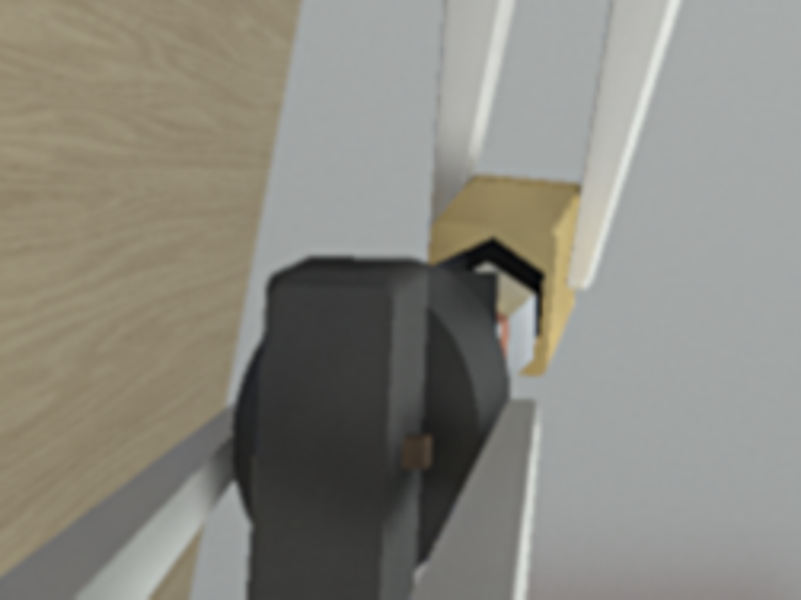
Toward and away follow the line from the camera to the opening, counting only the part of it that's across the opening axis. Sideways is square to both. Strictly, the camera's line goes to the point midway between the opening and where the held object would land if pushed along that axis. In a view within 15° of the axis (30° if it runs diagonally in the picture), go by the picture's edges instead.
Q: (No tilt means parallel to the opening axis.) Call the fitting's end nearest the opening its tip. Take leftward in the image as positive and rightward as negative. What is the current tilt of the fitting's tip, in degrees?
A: -8.9°

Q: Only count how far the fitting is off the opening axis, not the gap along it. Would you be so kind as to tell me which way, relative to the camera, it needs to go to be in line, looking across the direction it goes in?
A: Away from the camera

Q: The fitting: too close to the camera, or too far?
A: Too close

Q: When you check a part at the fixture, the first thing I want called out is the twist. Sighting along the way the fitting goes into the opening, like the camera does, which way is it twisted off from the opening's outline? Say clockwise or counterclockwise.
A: counterclockwise

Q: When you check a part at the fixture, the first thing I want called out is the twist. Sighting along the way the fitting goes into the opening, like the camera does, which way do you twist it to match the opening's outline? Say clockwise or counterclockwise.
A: clockwise

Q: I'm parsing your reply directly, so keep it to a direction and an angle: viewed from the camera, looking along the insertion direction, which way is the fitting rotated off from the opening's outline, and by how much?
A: counterclockwise 5.5°

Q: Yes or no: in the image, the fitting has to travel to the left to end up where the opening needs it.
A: Yes

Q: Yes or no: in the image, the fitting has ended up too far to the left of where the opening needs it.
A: No

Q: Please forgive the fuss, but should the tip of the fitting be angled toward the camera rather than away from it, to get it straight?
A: Yes
